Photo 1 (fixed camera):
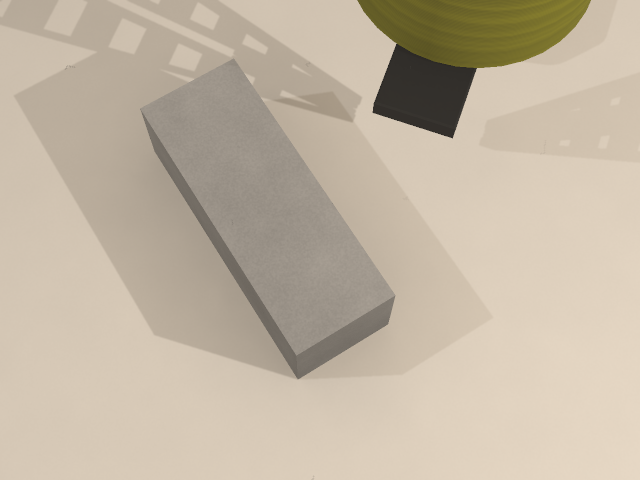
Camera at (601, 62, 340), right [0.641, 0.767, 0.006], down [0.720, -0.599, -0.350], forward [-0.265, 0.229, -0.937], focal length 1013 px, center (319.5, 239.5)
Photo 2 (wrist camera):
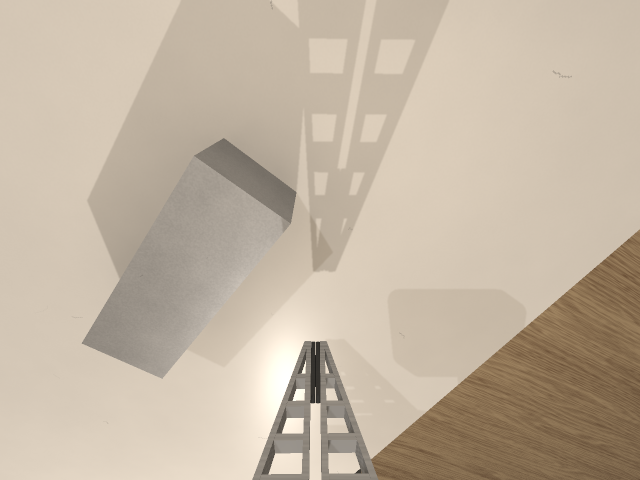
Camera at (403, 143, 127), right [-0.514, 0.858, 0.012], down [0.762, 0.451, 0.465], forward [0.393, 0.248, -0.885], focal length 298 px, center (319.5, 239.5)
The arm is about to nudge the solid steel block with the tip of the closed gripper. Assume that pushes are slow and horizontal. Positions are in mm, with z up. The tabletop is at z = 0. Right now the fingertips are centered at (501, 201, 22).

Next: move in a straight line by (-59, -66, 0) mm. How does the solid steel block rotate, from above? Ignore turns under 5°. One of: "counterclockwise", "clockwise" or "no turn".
counterclockwise

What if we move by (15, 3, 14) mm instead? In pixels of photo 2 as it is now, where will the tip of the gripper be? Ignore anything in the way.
(304, 389)

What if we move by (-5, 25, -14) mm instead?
(359, 336)

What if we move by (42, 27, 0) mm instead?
(318, 408)
